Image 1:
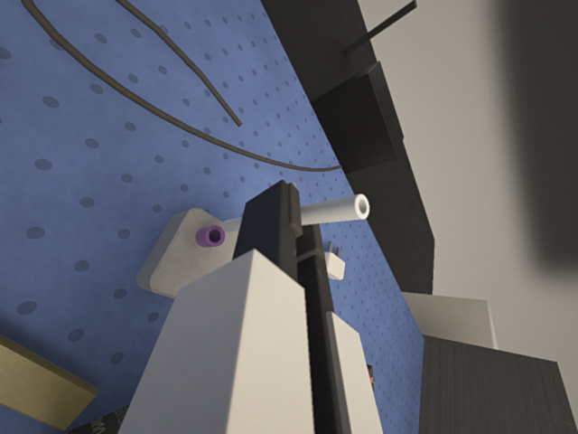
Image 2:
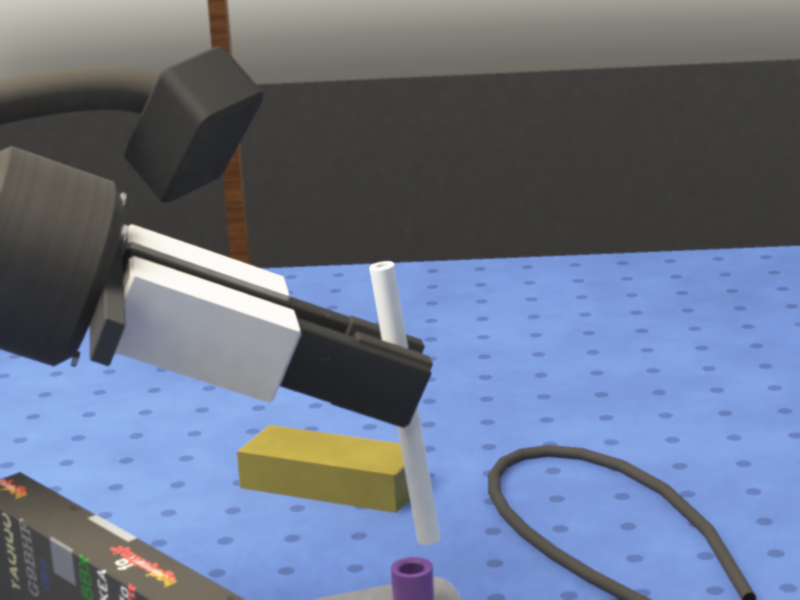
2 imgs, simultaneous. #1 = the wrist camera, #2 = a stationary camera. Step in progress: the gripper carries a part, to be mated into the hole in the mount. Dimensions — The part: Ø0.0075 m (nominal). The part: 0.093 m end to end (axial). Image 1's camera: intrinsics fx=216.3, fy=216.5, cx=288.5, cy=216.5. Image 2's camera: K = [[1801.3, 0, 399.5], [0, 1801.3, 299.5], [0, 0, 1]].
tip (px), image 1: (227, 226)
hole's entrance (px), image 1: (215, 235)
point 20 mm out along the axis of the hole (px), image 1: (233, 233)
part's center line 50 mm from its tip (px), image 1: (276, 219)
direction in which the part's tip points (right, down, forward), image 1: [-0.65, 0.10, 0.75]
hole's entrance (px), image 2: (411, 567)
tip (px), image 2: (428, 539)
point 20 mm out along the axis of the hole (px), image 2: (408, 511)
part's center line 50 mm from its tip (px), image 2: (403, 394)
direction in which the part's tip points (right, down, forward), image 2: [0.16, 0.95, 0.28]
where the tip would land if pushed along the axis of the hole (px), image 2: (430, 563)
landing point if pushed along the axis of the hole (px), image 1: (220, 227)

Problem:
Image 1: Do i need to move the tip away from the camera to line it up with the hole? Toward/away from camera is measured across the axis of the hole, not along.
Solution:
no

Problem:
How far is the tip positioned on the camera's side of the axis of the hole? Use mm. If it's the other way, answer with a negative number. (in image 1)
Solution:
-4

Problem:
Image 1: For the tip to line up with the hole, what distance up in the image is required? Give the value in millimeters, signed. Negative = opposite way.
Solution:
-5

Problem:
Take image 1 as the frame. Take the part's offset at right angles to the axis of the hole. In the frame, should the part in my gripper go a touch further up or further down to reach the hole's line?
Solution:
down

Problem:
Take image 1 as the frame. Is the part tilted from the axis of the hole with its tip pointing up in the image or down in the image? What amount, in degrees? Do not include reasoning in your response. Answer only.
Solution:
up, 1°

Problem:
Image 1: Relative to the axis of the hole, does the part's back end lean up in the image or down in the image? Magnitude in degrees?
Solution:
down, 1°

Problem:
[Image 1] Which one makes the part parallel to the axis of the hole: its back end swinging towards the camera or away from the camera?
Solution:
away

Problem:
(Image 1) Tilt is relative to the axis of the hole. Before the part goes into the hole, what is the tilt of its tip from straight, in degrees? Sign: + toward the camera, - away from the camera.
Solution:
-7°
